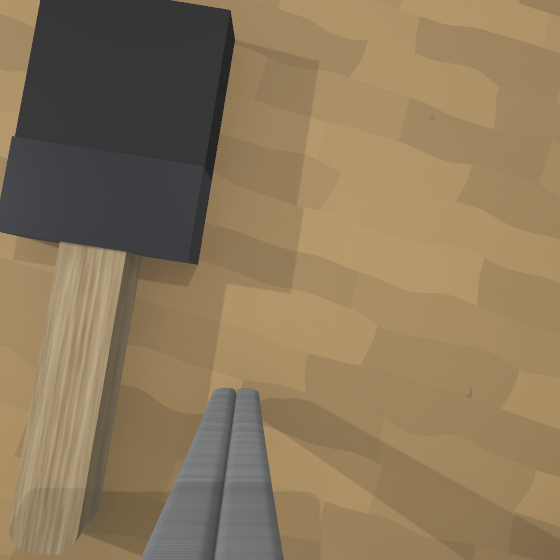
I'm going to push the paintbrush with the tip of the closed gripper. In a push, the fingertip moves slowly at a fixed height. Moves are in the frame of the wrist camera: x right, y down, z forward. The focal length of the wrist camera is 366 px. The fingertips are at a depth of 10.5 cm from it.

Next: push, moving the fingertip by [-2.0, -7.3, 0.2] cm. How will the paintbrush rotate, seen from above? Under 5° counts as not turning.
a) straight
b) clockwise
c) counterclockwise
c

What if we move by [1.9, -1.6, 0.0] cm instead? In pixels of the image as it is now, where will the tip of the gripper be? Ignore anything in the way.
[301, 339]
